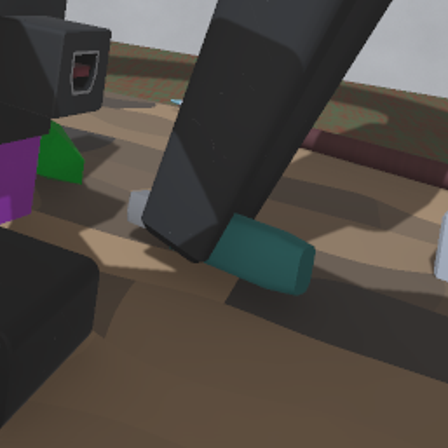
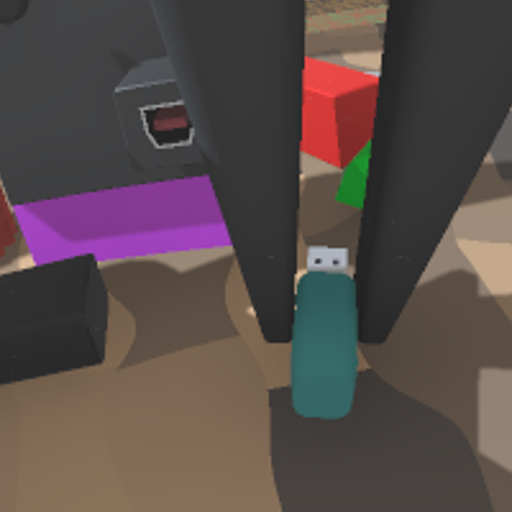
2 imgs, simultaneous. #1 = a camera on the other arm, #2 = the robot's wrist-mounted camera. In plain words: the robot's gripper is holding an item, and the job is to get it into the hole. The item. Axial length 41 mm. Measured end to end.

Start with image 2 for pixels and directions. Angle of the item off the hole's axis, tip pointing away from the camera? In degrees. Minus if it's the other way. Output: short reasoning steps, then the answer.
If it were straight, the item would be seen about 33° from end-on
It's seen about 33° from end-on
Its back end leans 33 - 33 = 0°
Answer: 0

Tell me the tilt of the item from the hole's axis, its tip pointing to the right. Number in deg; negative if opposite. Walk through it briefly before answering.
Tip at [326, 261]
30 mm back along its center line: [324, 353]
If it were straight, that would be at [330, 353]
The difference has a component of 6.3 px to the left
At about 5.54 px/mm, that's 6.3 / 5.54 = 1.1 mm
Its back end leans asin(1.1 / 30) = 2° that way, so its tip points to the right
Answer: +2

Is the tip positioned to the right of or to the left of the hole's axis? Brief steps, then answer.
Tip at [326, 261], hole at [169, 125]
Gap along the axis ≈ 2.4 mm
Pushed straight in, it lands at [326, 255]
Its miss has a component of 174.9 px to the right
Scale that way ≈ 4.91 px/mm
Offset = 174.9 / 4.91 = 35.6 mm
Answer: Right

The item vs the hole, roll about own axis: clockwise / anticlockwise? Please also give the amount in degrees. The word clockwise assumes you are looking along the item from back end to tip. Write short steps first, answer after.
Across its tip, its midline runs from [308, 260] to [345, 262]
Matched to the hole, that would run from [308, 262] to [345, 260]
So it's rolled about 8° clockwise
Answer: Clockwise, 8 degrees

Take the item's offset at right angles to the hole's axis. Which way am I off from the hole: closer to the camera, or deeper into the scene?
Deeper into the scene.
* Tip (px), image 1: [135, 205]
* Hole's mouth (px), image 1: [84, 72]
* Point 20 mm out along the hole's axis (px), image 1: [168, 93]
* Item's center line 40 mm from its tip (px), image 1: [300, 268]
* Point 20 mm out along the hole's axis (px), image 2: [149, 168]
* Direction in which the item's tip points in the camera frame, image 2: [0.08, -0.69, 0.72]
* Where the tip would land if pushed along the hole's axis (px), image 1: [127, 202]
